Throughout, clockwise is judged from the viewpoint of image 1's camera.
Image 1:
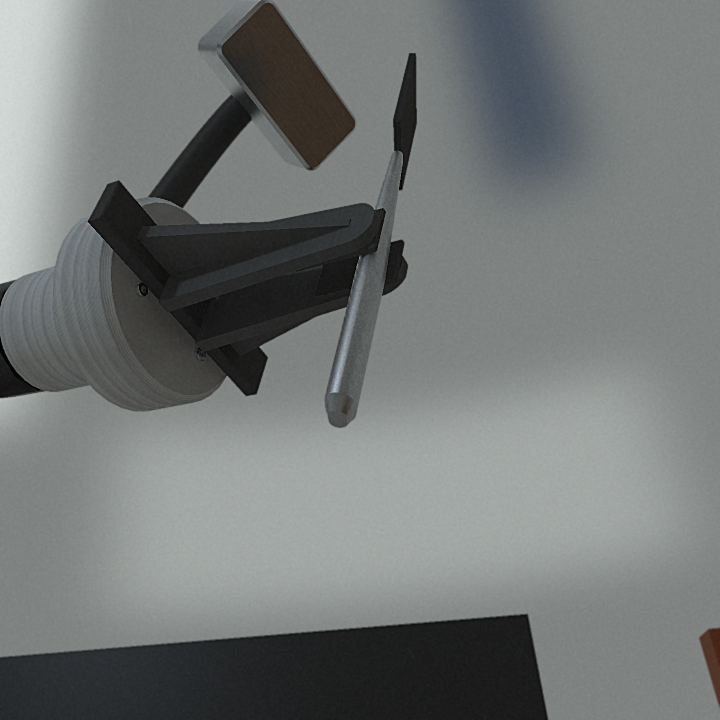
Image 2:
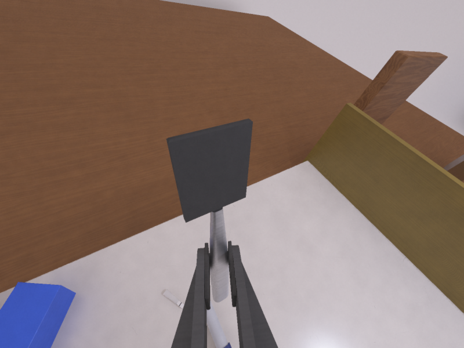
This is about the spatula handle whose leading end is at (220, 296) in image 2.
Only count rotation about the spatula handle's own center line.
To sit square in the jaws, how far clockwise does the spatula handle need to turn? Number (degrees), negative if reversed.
-24.3
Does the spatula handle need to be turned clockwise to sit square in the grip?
no
